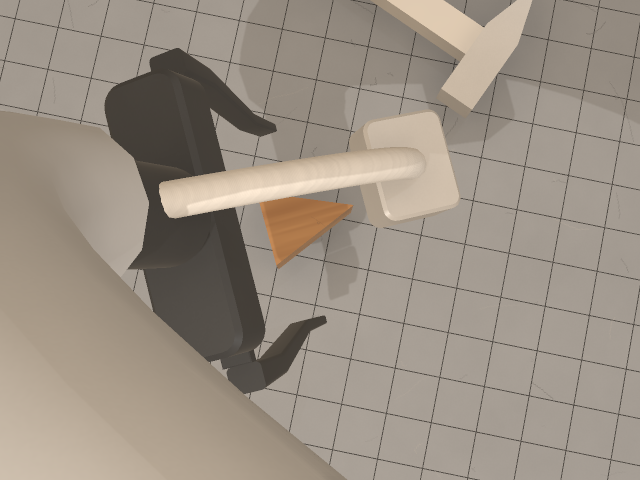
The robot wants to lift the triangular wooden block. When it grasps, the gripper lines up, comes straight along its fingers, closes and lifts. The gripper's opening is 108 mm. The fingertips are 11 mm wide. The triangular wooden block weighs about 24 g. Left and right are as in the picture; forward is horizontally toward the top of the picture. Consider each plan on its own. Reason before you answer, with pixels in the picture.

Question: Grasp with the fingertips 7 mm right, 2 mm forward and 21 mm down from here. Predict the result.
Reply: Open fingertips: (282, 138) and (328, 314)
Their height above the table: 21 mm
Way in: clear.
The fingers overlap it by 18 mm from their tips.
Width at the pads: 32 mm
Once gripped, the pads press on it about 25° from head-on.
Weight: about 24 g
Center of mass: (296, 224)
The pads can hold that.
Answer: It's held firmly, and lifts cleanly.

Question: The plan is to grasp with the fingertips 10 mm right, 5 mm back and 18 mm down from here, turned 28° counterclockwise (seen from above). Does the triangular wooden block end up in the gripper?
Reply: Open fingertips: (249, 169) and (372, 305)
Their height above the table: 23 mm
Way in: clear.
The fingers overlap it by 15 mm from their tips.
Width at the pads: 39 mm
Once gripped, the pads press on it head-on.
Weight: about 24 g
Center of mass: (296, 224)
The pads can hold that.
Answer: Yes
